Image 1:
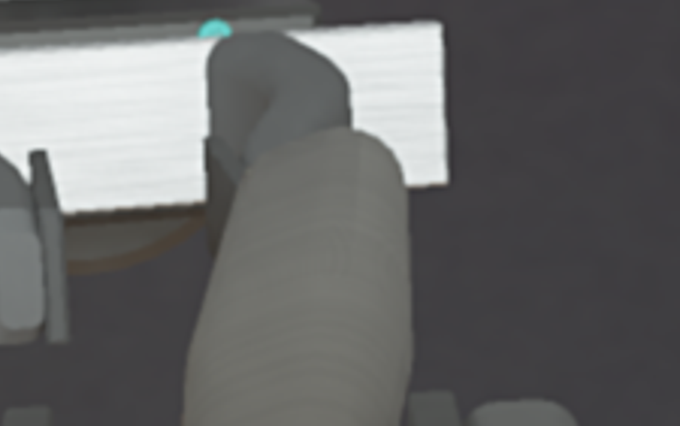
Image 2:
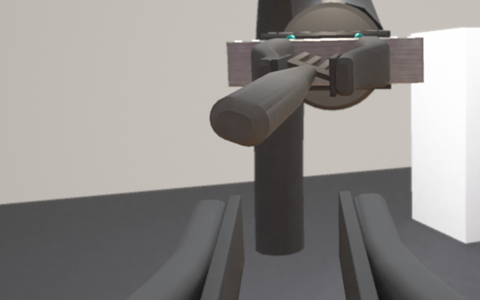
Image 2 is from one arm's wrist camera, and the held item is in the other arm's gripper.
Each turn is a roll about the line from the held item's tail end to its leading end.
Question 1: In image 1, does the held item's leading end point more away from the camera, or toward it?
Away
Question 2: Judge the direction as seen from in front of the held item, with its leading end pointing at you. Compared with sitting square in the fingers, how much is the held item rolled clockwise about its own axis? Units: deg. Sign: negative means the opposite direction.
19.3
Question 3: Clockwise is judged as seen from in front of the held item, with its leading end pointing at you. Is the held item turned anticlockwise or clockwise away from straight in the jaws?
Clockwise
